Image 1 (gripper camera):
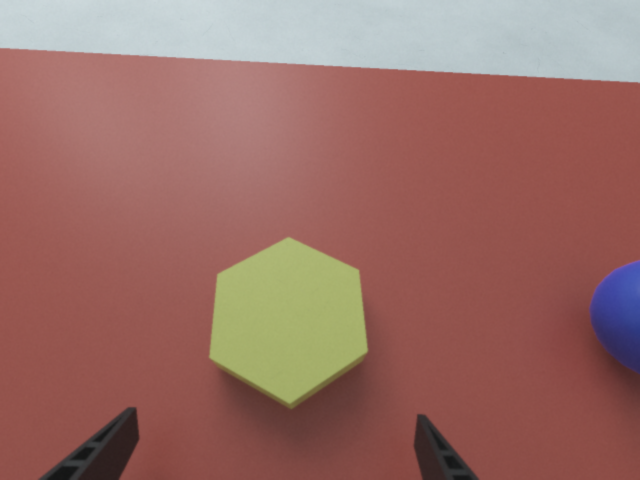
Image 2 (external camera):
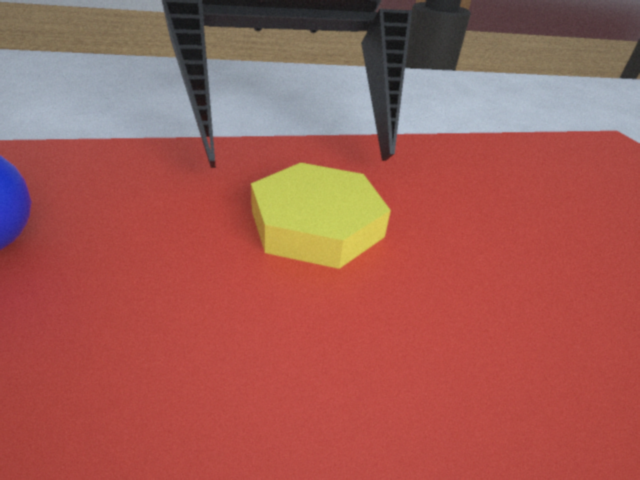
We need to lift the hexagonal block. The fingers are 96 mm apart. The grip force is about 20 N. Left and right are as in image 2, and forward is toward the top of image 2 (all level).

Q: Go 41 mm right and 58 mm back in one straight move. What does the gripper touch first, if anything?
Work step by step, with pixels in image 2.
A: Path of the gripper's tip: (304, 160) to (391, 228)
Height above the table: 13 mm to 13 mm
After 44 mm, a finger hits the hexagonal block at (251, 184).
Answer: The hexagonal block
